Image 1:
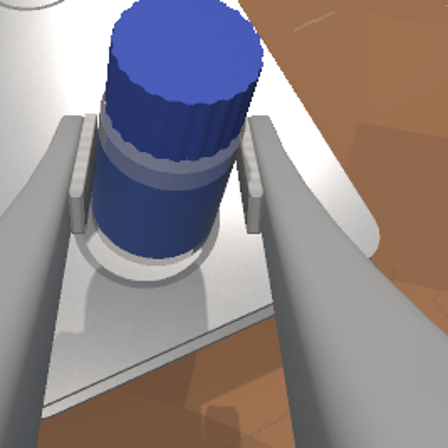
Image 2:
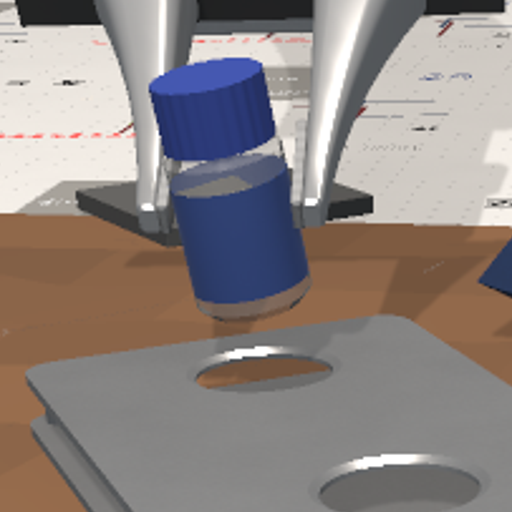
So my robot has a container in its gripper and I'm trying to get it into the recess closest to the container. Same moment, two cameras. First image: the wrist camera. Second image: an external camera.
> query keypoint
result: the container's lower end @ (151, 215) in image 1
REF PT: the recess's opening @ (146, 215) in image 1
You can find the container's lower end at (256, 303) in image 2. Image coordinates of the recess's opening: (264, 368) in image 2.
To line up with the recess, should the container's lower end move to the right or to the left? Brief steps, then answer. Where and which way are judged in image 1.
Lower end at (151, 215), recess at (146, 215)
Gap along the axis ≈ 10.9 mm
Pushed straight in, it lands at (152, 239)
Its miss has a component of 5.0 px to the right
Scale that way ≈ 5.42 px/mm
Offset = 5.0 / 5.42 = 0.9 mm
Final answer: Left
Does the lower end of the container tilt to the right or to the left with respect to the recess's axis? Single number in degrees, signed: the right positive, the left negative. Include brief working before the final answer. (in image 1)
Lower end at (151, 215)
30 mm back along its center line: (174, 106)
If it were straight, that would be at (147, 129)
The difference has a component of 28.4 px to the right
At about 7.25 px/mm, that's 28.4 / 7.25 = 3.9 mm
Its top leans asin(3.9 / 30) = 7° that way, so its lower end points to the left
Final answer: -7
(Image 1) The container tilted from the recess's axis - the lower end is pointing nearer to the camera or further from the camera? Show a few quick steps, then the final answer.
If it were straight, the container would be seen about 23° from end-on
It's seen about 31° from end-on
Its top leans 31 - 23 = 8° further from the camera, so its lower end points nearer to the camera
Final answer: Nearer
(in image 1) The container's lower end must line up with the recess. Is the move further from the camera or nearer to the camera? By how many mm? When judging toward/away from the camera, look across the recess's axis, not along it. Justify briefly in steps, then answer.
Image 1: lower end at (151, 215), recess at (146, 215)
Image 2: lower end at (256, 303), recess at (264, 368)
Let g be the gap along the axis, d the offset away from image 1's camera, and s the offset to the right in image 1
s ≈ 0.9 mm
In image 1 it looks -0.1 mm out along the axis: 0.39 g + 0.92 d - 0.01 s = -0.1
In image 2 it looks 11.8 mm out along the axis: 0.96 g - 0.29 d + 0.02 s = 11.8
Solving: g = 10.9 mm, d = -4.7 mm
Final answer: 4.7 mm further
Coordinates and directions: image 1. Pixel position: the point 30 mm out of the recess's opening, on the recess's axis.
(141, 138)
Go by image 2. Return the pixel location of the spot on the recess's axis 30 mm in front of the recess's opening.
(253, 204)
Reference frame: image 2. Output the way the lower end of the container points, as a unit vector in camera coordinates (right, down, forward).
[0.15, 0.91, 0.40]
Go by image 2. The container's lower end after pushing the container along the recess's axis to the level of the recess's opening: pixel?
(260, 361)
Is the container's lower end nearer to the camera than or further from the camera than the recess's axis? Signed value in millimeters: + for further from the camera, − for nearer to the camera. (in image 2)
+4.7
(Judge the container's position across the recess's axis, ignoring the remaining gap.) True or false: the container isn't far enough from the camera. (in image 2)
False
